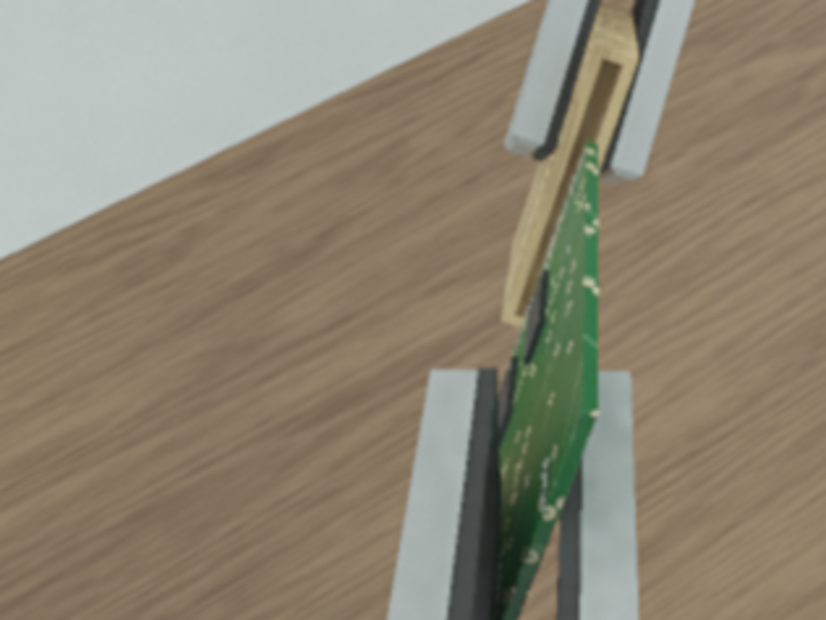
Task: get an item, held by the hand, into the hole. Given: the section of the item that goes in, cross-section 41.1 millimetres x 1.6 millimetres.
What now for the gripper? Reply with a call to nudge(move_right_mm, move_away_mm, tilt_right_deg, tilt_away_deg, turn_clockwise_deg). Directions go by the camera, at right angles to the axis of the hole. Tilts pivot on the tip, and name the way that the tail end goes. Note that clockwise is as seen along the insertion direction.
nudge(2.1, -8.2, 0, -3, 0)
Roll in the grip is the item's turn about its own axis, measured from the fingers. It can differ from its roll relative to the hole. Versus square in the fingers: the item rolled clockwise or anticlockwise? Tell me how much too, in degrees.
clockwise, 18°
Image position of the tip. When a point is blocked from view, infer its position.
(547, 268)
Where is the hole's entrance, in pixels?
(567, 194)
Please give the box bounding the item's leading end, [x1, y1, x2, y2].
[501, 140, 597, 386]
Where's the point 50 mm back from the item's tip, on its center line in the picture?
(530, 481)
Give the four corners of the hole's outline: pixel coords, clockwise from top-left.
(602, 57), (623, 64), (534, 321), (514, 315)
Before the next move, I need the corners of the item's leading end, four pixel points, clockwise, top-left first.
(586, 140), (597, 144), (511, 386), (501, 383)
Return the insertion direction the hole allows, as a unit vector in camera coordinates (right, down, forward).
[-0.02, -0.33, 0.95]
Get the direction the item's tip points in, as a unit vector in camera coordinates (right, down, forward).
[-0.02, -0.38, 0.93]
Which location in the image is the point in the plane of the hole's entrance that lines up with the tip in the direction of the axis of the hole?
(549, 244)
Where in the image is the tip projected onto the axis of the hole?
(566, 216)
